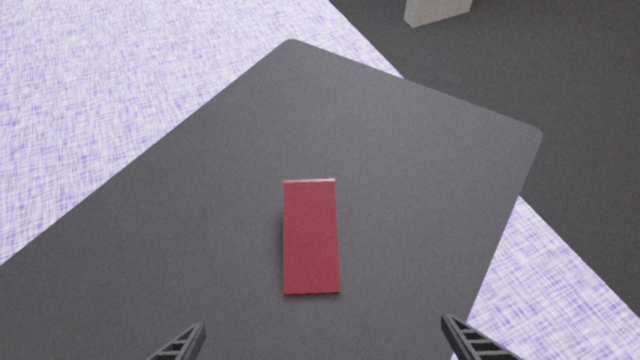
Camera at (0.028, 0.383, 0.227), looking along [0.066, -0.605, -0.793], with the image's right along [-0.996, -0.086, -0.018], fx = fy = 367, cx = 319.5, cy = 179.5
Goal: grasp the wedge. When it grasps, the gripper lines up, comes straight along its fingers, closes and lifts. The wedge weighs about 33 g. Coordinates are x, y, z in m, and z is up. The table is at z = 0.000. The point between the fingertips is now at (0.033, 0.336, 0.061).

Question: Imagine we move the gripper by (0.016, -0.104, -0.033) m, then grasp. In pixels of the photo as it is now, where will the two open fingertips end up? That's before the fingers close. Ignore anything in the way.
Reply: (237, 183) and (388, 178)

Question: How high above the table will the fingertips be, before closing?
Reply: 0.027 m

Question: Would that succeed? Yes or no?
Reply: No

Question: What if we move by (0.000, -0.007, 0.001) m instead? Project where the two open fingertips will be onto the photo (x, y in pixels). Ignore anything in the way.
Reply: (209, 313) and (439, 304)

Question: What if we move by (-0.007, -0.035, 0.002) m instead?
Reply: (237, 256) and (447, 248)

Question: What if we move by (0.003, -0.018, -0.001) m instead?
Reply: (210, 290) and (429, 282)

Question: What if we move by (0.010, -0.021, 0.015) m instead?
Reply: (188, 268) and (420, 259)

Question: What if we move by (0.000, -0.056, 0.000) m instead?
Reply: (234, 219) and (428, 212)

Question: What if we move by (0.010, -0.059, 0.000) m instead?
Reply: (217, 214) and (408, 207)
